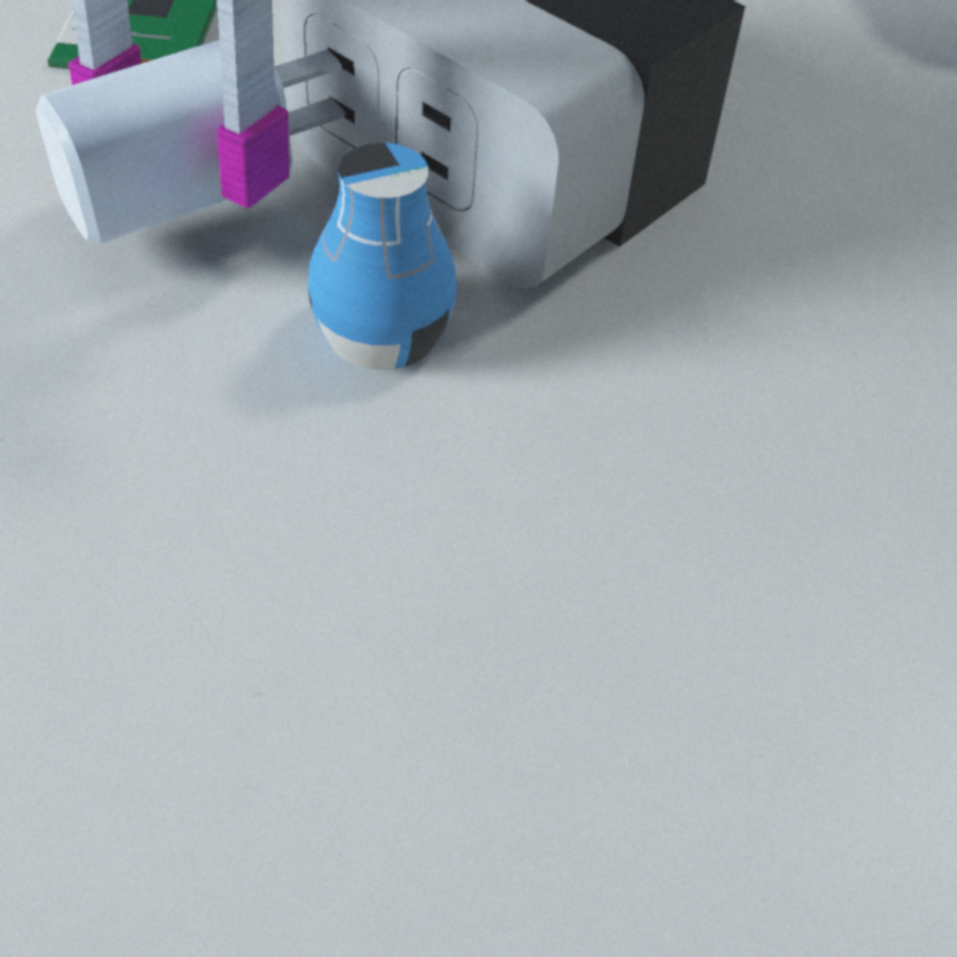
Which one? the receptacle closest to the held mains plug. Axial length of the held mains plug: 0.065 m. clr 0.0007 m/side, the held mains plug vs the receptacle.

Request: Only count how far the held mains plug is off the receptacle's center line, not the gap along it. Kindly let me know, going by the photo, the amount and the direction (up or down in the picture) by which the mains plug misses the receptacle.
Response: Up, 1 mm
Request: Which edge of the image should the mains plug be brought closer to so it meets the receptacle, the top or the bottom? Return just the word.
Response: bottom
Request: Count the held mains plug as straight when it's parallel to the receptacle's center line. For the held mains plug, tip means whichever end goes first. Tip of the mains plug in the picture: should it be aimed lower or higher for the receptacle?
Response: higher
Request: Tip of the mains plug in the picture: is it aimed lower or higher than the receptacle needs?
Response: lower
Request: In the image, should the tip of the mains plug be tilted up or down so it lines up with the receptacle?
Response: up
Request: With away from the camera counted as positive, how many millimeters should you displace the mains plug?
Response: 1 mm
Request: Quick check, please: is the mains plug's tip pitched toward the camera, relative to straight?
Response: Yes
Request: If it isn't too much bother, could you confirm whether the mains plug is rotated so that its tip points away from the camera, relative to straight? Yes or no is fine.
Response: No
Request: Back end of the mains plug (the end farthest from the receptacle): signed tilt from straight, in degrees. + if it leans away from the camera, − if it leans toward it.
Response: 14.9°
